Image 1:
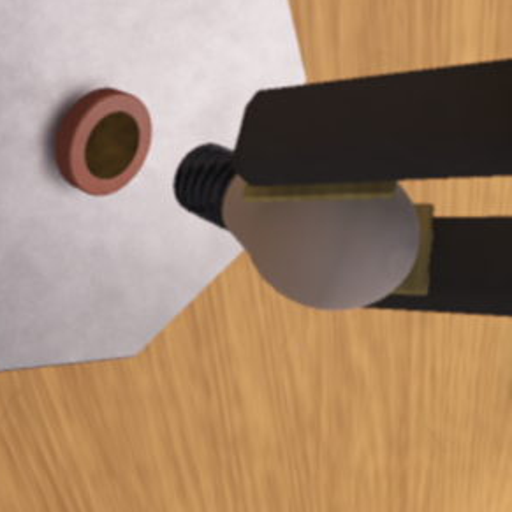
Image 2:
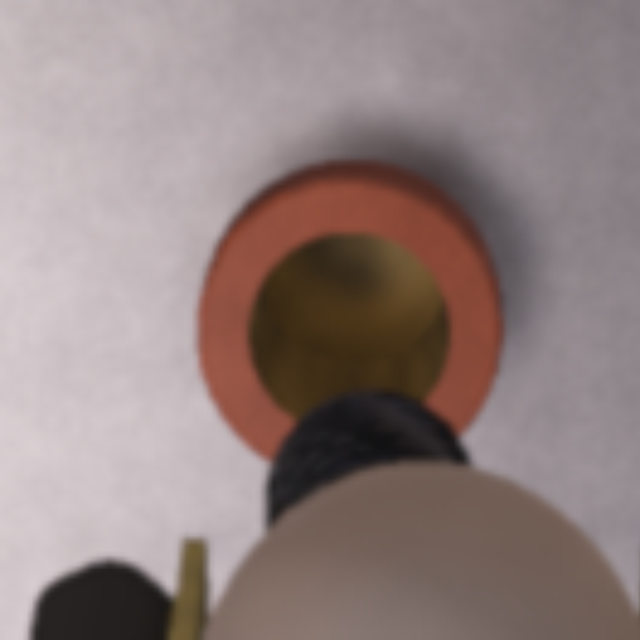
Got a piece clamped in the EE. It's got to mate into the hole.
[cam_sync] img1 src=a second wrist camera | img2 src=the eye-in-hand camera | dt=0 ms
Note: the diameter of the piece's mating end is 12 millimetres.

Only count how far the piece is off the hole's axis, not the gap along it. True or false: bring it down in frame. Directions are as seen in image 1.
True

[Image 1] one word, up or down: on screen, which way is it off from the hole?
up

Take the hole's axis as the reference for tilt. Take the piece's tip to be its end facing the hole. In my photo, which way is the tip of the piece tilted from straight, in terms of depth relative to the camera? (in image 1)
Away from the camera

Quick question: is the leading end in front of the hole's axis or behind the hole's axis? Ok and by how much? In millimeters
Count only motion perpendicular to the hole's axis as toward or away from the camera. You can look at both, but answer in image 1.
in front, 1.6 mm

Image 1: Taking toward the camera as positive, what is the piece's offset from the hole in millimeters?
1.6 mm
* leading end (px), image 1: (201, 177)
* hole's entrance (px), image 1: (112, 145)
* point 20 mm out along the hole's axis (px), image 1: (193, 180)
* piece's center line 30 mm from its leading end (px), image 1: (360, 245)
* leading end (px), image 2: (368, 495)
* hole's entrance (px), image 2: (349, 333)
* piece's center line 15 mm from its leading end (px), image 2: (398, 620)
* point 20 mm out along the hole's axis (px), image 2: (335, 472)
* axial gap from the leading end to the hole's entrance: 22.5 mm
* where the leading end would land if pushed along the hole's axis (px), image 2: (377, 335)
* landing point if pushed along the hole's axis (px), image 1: (109, 139)
